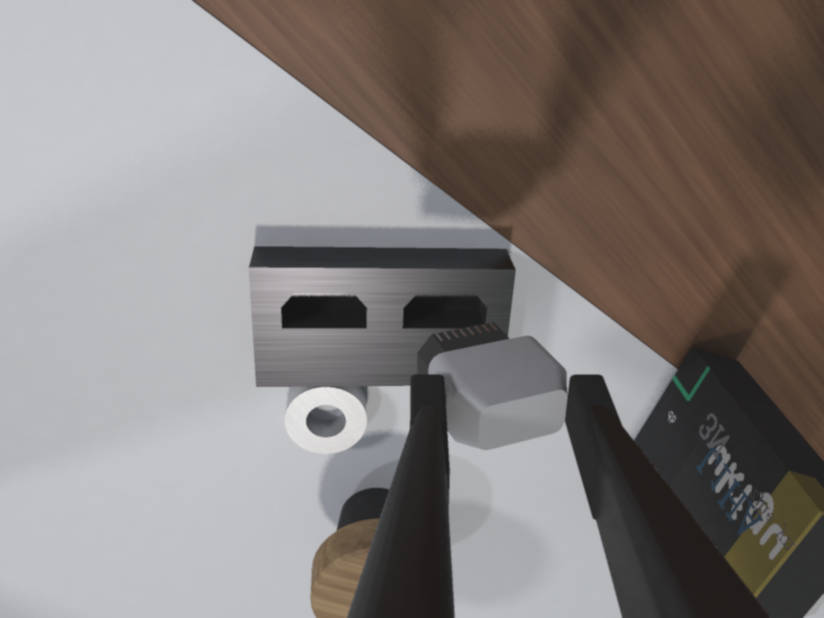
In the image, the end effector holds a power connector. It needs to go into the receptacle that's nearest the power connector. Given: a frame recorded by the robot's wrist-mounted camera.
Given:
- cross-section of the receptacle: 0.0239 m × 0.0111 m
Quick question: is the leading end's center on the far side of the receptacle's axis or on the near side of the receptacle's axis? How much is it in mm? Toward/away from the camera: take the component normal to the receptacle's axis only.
7 mm to the near side

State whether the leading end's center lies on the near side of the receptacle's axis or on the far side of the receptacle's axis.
Near side

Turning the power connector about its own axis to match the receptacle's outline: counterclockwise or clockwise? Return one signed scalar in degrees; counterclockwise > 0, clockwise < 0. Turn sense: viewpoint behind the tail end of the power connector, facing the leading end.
-3

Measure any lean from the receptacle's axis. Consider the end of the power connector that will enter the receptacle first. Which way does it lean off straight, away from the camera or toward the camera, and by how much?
Toward the camera, 5°

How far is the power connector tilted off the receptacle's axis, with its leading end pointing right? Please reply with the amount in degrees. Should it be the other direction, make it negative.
-16

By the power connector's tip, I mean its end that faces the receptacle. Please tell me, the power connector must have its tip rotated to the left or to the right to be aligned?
To the right.

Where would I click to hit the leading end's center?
(462, 346)

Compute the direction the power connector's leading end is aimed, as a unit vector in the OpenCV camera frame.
[-0.36, -0.46, 0.81]

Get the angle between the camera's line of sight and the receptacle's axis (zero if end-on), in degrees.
29

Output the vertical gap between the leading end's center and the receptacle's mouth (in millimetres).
31

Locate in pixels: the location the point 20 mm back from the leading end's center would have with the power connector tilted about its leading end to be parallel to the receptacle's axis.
(474, 393)
